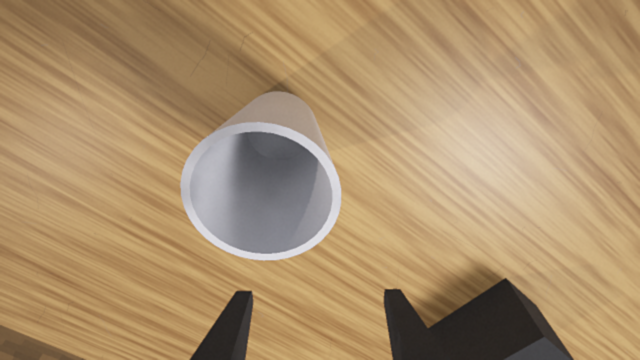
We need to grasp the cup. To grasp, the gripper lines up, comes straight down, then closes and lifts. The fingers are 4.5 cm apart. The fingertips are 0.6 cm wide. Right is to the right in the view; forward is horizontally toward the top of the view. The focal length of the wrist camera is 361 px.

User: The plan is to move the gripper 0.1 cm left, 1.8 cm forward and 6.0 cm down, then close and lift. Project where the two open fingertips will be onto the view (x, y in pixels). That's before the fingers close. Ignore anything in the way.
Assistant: [266, 170] and [363, 169]

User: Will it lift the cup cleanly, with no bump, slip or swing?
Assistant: Yes.

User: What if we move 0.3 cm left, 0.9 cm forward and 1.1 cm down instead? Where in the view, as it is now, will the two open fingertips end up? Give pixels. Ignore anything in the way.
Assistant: [246, 252] and [371, 251]
